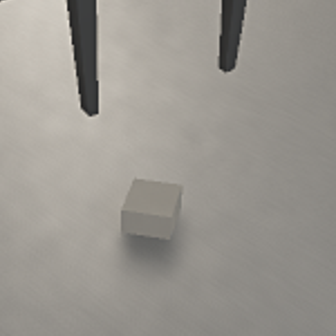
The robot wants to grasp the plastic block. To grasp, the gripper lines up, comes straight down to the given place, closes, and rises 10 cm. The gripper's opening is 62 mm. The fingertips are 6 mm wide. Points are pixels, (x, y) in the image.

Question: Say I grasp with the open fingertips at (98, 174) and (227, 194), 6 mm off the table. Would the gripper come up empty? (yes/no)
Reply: yes
